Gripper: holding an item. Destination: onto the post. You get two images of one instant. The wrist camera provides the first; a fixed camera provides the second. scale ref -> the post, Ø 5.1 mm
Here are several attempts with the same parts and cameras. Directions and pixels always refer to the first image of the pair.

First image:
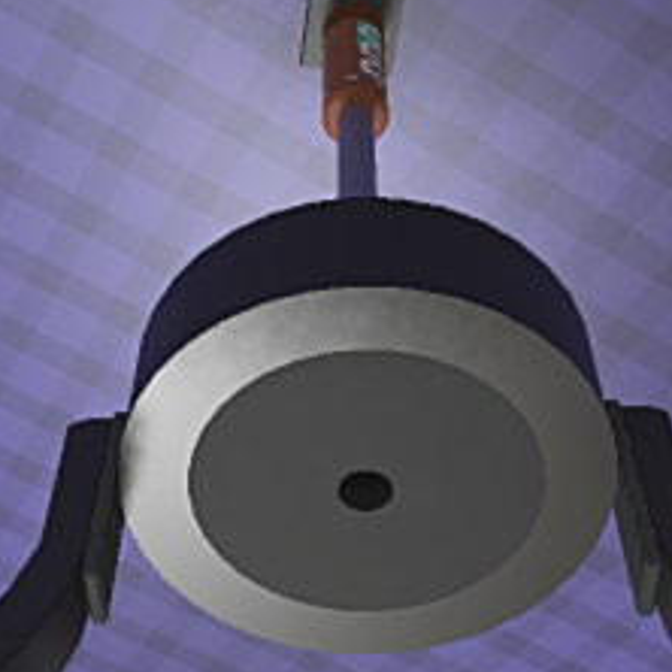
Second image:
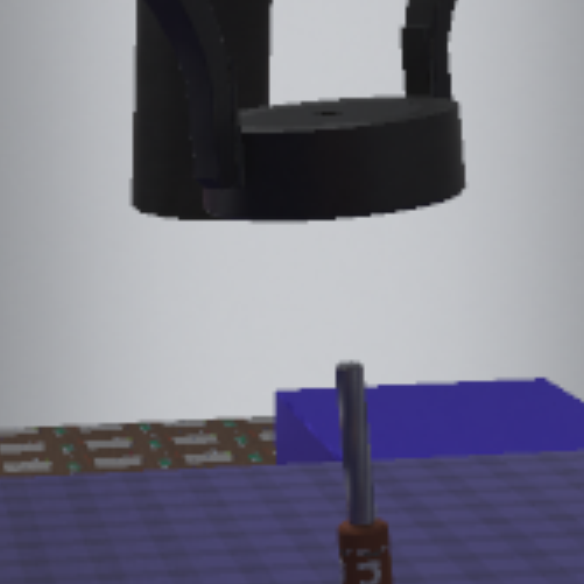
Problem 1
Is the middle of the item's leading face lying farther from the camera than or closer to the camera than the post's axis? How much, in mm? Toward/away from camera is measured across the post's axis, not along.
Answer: 0.0 mm

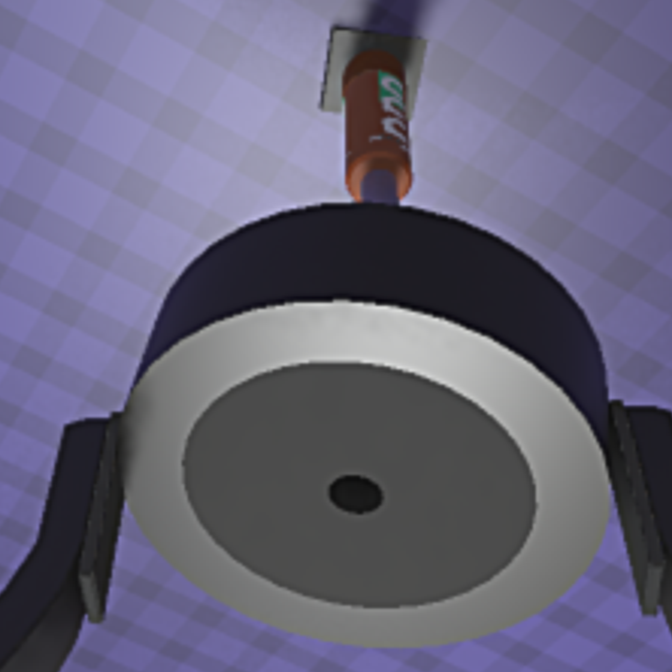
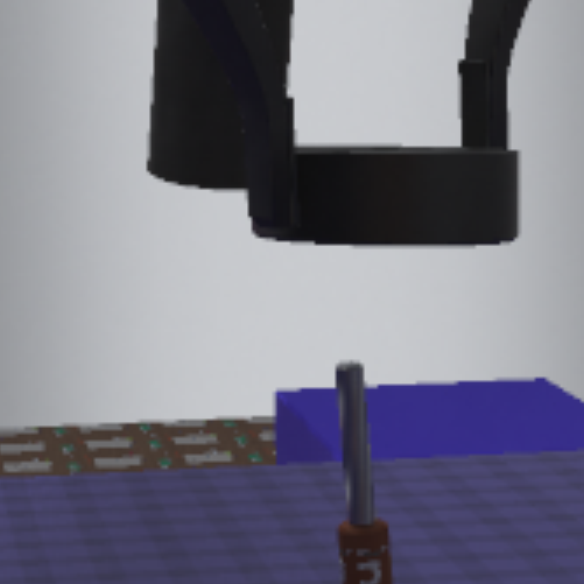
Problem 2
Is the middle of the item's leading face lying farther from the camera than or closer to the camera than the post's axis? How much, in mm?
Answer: Closer, 9.8 mm

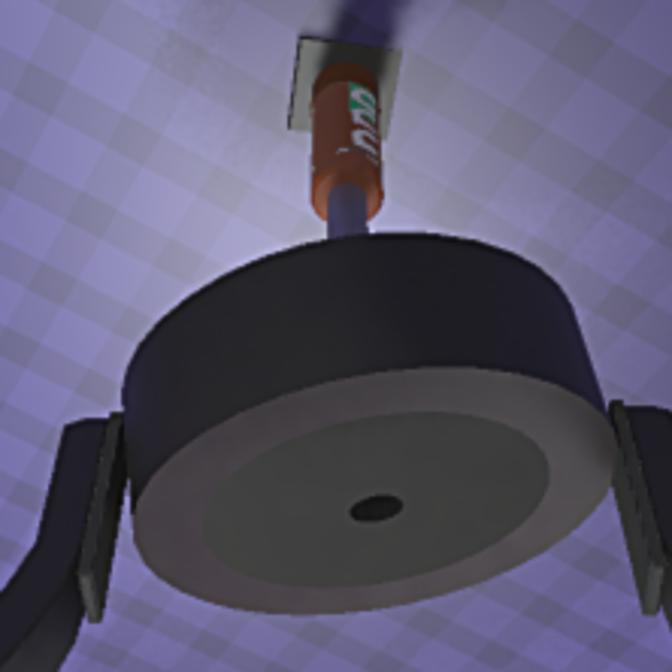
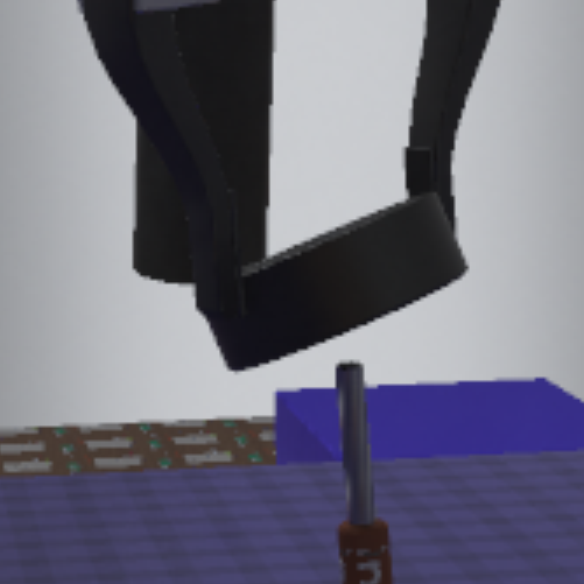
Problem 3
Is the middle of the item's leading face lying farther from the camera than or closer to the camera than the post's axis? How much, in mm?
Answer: Closer, 1.1 mm

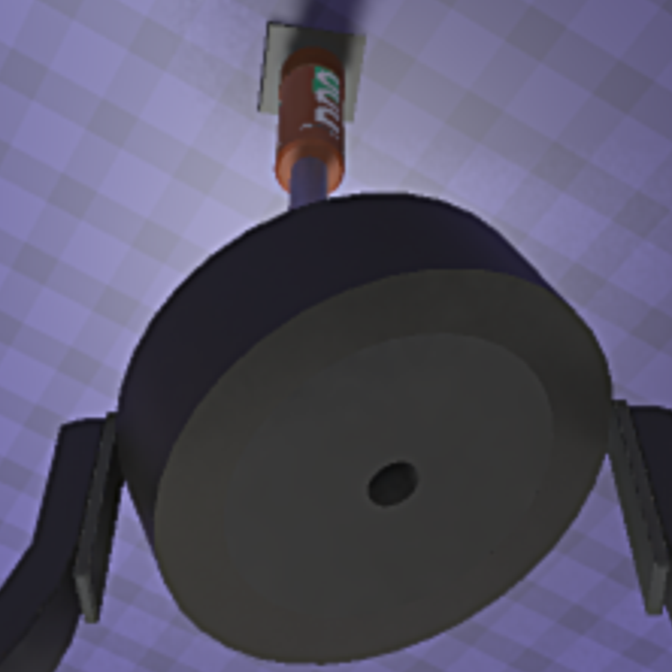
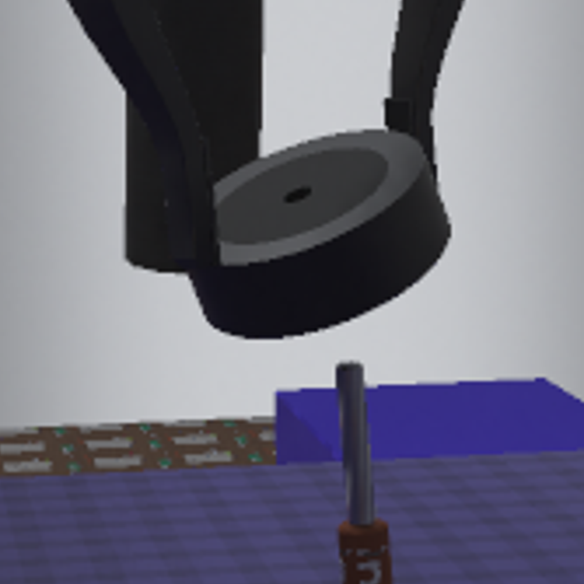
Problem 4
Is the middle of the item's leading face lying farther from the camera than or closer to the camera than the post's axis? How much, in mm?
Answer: Closer, 0.1 mm

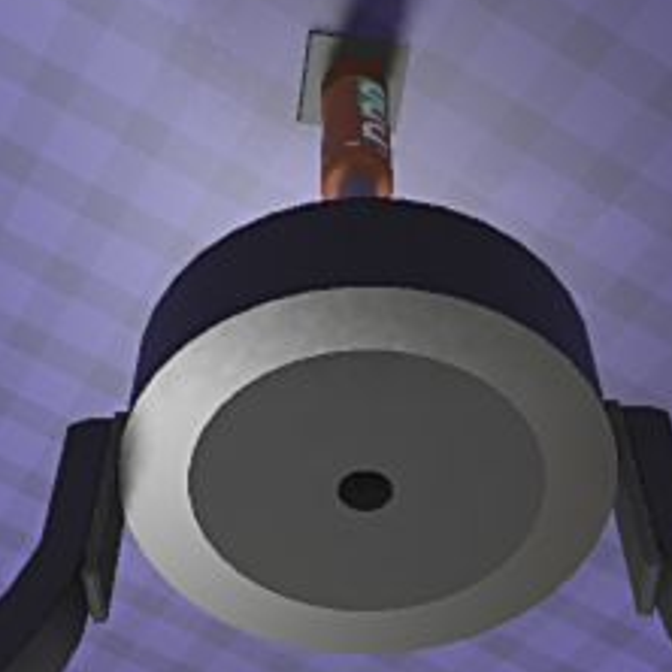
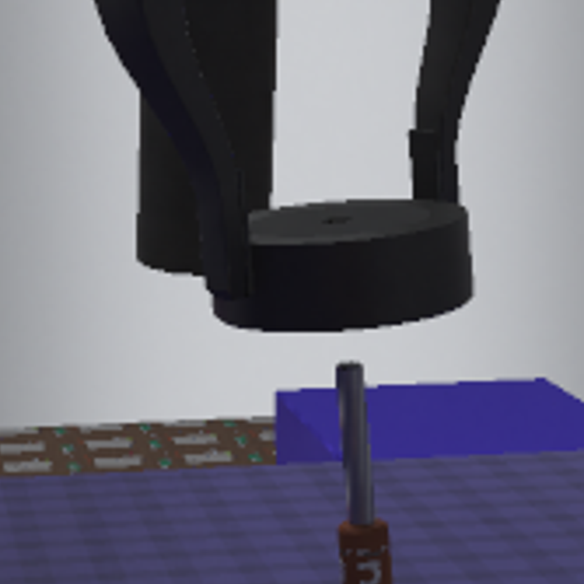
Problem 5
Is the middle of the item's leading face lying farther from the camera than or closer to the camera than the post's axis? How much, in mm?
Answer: Farther, 0.1 mm

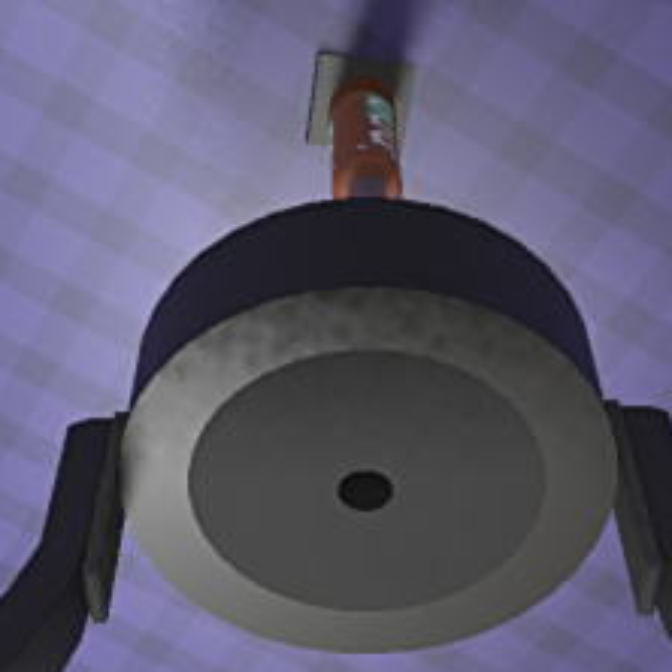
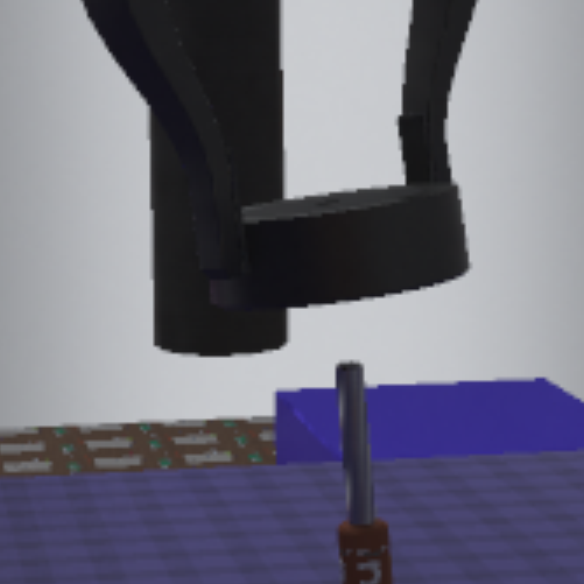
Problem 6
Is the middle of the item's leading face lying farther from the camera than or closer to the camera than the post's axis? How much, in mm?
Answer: Farther, 2.0 mm
